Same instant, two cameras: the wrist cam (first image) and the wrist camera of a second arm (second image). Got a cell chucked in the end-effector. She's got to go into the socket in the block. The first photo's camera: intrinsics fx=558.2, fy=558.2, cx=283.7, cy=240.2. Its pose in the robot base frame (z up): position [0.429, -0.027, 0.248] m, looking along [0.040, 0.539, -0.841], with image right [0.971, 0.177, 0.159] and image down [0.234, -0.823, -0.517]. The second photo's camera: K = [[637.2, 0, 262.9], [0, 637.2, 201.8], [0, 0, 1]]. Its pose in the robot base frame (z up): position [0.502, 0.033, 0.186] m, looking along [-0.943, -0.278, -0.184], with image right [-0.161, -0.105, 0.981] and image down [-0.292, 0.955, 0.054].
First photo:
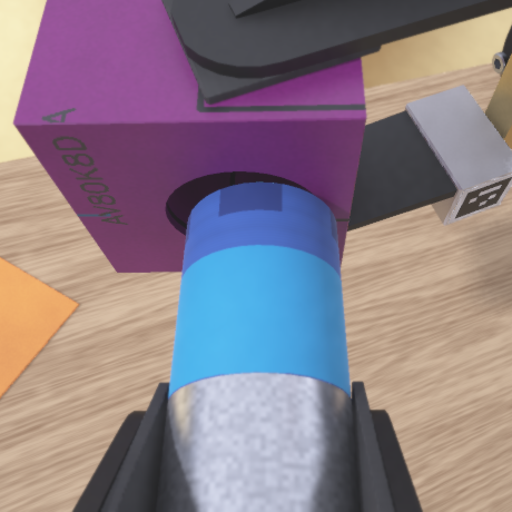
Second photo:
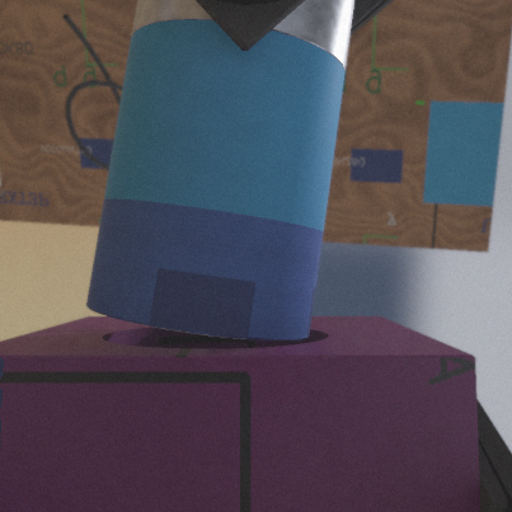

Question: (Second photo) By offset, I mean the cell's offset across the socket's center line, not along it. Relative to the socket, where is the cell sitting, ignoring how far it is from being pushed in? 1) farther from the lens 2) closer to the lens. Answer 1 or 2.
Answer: 2
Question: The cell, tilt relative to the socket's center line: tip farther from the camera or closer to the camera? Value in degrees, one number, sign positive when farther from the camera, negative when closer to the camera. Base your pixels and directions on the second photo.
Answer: 1
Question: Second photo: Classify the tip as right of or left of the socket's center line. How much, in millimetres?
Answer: left, 2.1 mm
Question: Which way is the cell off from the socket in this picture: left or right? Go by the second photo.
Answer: left
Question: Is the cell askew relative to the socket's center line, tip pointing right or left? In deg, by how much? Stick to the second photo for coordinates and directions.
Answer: left, 8°
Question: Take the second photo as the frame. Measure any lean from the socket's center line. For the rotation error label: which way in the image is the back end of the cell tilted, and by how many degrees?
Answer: Right, 8°
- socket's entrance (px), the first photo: [244, 215]
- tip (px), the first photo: [262, 229]
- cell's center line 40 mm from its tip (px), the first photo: [259, 470]
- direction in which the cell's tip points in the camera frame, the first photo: [-0.01, -0.81, 0.58]
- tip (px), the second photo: [199, 321]
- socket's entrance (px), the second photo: [216, 334]
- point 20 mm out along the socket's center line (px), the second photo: [218, 171]
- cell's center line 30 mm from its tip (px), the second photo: [236, 73]
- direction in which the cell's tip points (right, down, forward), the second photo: [-0.14, 0.99, -0.09]
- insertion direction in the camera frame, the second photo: [0.00, 0.99, -0.10]
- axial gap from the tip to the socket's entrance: 1.8 mm
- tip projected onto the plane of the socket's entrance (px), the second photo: [198, 337]
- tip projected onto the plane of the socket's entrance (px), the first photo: [262, 220]
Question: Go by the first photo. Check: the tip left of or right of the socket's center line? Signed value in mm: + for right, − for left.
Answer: 3.2
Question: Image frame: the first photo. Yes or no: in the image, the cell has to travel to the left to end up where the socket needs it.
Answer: Yes
